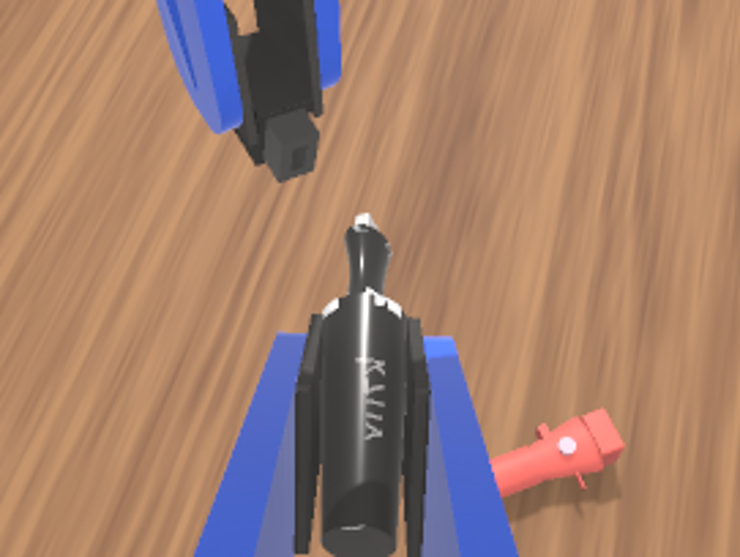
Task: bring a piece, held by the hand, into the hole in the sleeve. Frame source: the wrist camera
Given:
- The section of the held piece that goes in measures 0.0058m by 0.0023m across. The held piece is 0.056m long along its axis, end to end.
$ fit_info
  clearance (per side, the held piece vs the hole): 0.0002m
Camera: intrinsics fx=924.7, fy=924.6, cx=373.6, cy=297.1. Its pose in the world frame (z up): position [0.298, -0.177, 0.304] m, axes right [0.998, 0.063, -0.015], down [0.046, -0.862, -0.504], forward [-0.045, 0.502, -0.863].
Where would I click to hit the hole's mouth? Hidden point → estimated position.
(298, 158)
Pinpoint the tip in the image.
(368, 225)
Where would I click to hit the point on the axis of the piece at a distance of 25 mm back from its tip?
(364, 345)
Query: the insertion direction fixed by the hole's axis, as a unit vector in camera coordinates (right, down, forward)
[-0.49, -0.79, 0.37]
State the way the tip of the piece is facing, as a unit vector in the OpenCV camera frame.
[0.02, -0.76, 0.65]
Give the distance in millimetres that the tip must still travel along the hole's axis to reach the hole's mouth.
18.9 mm
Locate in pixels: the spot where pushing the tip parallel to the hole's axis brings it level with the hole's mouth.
(315, 142)
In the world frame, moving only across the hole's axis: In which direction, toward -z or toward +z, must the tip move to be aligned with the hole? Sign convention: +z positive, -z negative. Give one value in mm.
-2.5
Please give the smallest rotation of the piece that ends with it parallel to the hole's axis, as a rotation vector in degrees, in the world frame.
[14, 6, 30]
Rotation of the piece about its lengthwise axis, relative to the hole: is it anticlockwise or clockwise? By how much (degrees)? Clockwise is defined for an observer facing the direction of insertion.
Hard to tell from this view: probably between 2° anticlockwise and 39° anticlockwise. A closer look or another angle would help.
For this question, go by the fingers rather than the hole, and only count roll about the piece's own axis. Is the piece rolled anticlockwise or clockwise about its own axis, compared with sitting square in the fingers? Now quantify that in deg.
Can't tell exactly from this view: probably between 10° clockwise and 27° anticlockwise. A closer look or another angle would help.
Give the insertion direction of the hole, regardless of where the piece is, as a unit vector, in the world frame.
[-0.54, 0.84, 0.08]
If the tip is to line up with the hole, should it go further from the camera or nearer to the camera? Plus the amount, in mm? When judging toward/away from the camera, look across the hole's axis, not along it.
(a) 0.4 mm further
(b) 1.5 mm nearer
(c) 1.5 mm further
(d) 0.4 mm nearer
c
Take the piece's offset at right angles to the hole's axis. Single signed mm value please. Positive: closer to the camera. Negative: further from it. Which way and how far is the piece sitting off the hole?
1.5
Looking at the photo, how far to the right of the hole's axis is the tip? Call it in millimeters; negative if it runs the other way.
3.9
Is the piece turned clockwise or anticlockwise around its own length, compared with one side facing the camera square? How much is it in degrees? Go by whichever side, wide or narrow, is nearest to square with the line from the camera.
Can't tell exactly from this view: probably between 15° anticlockwise and 52° anticlockwise. I'd look again from closer, or from another side.
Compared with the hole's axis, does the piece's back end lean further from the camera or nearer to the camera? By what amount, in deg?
Nearer, 24°
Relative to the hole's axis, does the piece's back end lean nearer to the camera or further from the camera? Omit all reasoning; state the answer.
Nearer
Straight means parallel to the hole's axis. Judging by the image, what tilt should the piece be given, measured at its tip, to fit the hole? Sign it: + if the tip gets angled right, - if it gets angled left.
-24°
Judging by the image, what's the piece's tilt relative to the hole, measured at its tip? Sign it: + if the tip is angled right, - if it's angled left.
24°
